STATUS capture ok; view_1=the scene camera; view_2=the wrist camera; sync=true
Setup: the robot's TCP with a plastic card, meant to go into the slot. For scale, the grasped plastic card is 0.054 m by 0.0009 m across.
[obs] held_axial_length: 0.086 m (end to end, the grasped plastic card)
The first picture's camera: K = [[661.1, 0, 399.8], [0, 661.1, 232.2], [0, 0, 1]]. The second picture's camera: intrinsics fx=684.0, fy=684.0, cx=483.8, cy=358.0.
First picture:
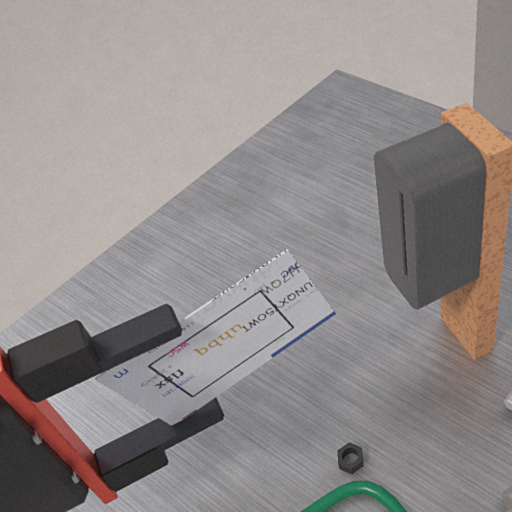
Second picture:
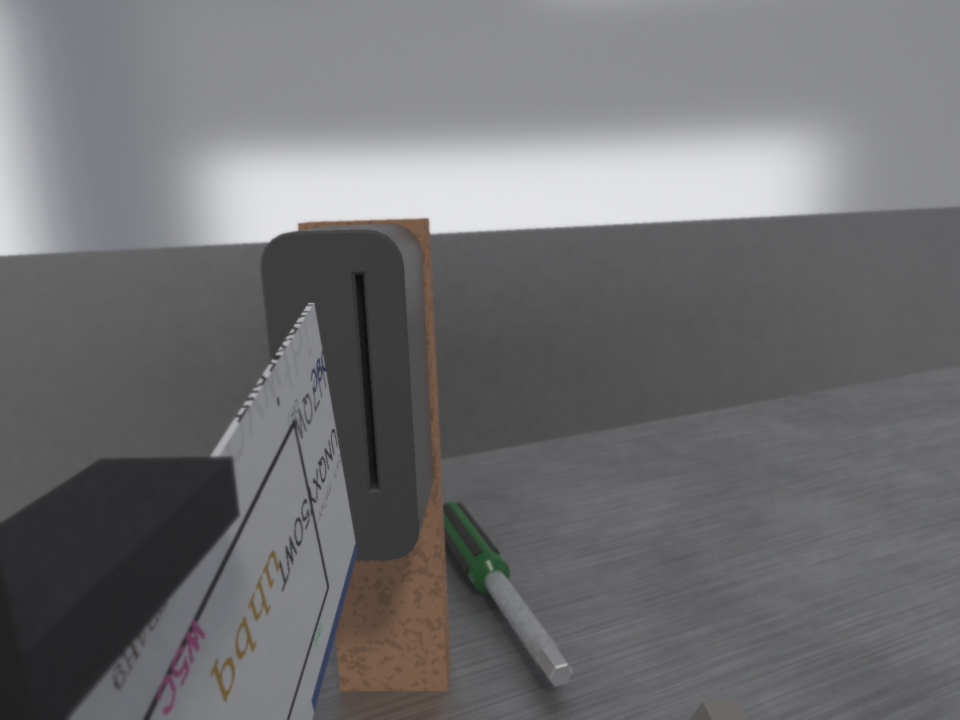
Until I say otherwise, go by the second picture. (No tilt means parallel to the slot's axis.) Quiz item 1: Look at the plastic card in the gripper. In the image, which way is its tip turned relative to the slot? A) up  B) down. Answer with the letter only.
A
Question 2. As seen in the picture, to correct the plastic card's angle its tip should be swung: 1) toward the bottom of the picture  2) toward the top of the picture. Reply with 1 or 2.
1
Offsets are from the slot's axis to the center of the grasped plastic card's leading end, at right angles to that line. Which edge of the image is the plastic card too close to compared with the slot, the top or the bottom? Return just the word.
top
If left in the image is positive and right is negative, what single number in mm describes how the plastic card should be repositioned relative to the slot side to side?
+4 mm
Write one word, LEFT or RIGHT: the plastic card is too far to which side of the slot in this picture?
RIGHT
